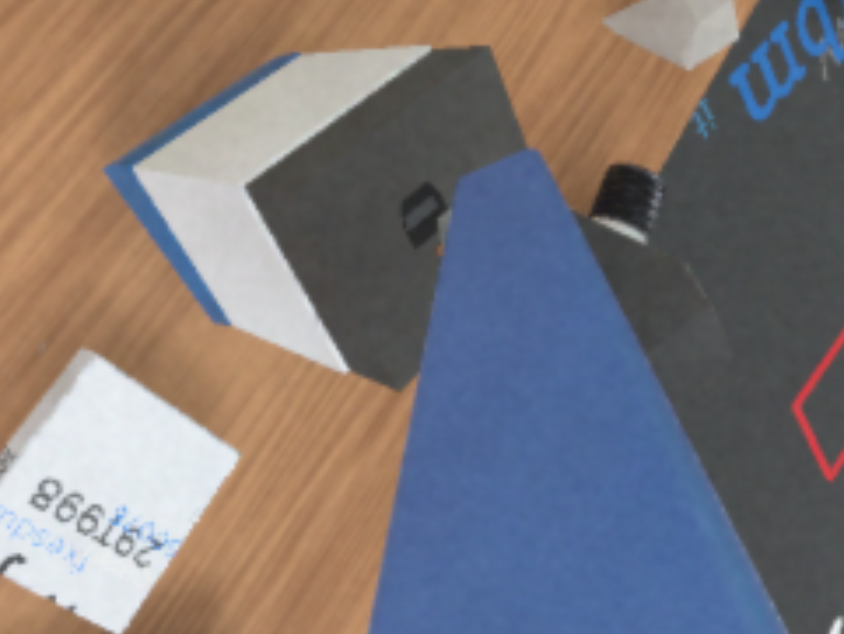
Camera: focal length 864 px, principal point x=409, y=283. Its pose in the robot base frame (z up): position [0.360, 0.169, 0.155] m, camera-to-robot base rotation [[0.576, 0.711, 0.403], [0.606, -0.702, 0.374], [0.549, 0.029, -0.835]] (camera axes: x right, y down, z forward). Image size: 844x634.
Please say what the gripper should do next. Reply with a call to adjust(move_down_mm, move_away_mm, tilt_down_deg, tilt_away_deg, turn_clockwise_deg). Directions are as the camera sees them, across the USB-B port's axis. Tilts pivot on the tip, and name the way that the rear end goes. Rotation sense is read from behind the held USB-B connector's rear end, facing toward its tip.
adjust(-0.9, 1.1, -11, 13, 6)

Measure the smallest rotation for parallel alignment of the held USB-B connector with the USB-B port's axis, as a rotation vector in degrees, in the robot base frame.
[-17, 2, 3]

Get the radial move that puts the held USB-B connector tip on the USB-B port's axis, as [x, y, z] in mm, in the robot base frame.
[0.2, 1.4, 0.0]

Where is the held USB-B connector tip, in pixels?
x=463, y=226

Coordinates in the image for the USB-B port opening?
x=424, y=213

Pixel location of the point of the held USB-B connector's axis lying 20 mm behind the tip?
x=538, y=272

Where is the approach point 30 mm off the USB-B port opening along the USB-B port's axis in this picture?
x=577, y=238

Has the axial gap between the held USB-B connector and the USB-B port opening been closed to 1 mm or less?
No

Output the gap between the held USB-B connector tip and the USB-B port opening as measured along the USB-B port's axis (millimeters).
10.3 mm

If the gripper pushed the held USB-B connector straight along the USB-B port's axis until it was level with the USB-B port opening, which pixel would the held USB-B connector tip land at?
x=417, y=218

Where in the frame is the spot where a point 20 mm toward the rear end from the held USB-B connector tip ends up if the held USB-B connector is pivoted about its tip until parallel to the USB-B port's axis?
x=572, y=244
